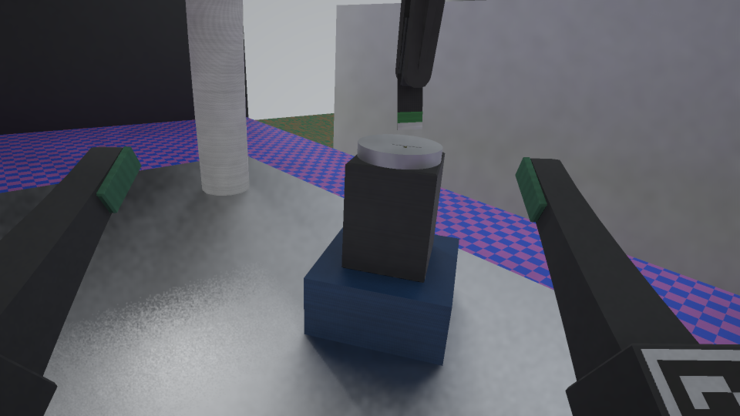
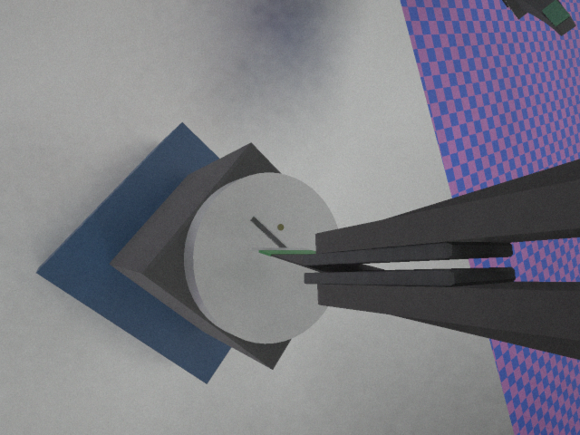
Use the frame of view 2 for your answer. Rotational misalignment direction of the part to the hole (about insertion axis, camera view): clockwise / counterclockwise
counterclockwise
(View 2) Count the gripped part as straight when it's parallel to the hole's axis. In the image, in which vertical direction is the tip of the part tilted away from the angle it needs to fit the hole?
Up
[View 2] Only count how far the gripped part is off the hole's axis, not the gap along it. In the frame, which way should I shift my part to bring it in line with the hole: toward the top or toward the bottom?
top
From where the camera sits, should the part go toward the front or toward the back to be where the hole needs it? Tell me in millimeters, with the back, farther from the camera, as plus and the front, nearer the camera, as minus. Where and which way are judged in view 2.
+3.3 mm
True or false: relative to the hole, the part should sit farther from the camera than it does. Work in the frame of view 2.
True
